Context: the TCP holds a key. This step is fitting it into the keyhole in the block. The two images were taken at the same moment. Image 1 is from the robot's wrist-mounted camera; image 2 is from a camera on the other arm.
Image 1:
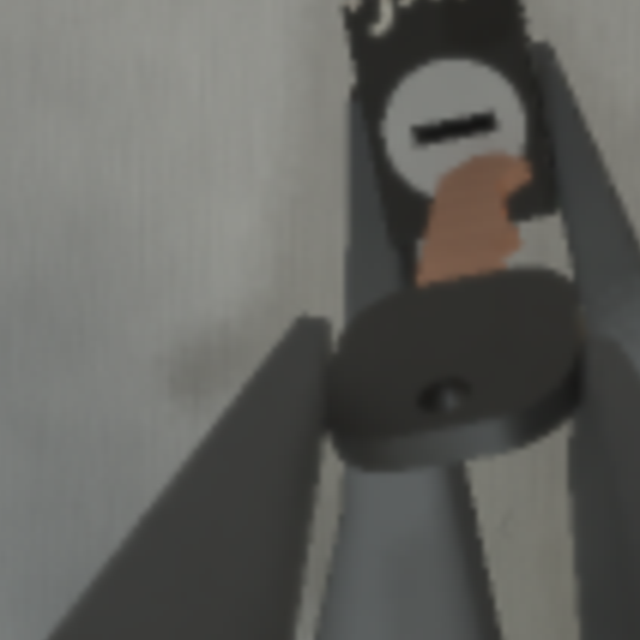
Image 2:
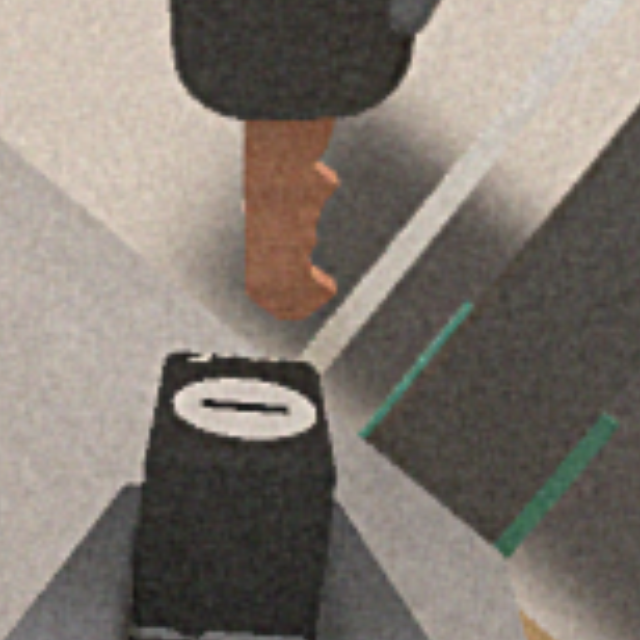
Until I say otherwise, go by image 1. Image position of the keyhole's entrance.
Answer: (454, 129)
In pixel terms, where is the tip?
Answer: (487, 163)
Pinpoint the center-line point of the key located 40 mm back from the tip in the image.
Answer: (446, 427)
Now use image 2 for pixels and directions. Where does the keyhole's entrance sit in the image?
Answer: (245, 407)
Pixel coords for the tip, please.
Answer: (291, 312)
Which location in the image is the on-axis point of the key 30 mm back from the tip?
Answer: (292, 27)
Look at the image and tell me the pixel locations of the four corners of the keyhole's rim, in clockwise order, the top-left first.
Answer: (202, 399), (288, 406), (289, 415), (201, 407)
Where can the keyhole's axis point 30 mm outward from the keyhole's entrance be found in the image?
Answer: (276, 117)
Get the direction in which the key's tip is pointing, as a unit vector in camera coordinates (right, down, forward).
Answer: [0.00, 0.84, 0.54]
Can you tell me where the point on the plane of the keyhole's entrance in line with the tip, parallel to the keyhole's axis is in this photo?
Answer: (278, 421)
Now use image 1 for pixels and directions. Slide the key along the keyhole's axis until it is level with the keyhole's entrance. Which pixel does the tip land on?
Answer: (491, 148)
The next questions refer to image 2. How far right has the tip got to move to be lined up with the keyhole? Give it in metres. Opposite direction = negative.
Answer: -0.004
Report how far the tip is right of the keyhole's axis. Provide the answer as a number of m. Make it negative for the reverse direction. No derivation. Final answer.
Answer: 0.004
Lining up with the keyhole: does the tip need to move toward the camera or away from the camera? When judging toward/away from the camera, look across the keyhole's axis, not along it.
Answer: Away
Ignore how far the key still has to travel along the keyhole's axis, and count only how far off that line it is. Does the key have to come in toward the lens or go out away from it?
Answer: out
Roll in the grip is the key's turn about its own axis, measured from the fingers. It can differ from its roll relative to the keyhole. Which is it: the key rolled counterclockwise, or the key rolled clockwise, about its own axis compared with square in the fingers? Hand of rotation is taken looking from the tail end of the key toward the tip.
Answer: Counterclockwise
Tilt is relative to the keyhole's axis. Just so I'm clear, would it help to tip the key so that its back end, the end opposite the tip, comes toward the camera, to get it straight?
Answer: No
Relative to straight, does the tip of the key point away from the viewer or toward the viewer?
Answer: away
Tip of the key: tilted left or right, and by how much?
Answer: Right by 5°
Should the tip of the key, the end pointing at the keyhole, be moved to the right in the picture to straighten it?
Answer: No
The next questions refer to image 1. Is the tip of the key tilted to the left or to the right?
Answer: The tip is tilted to the right.
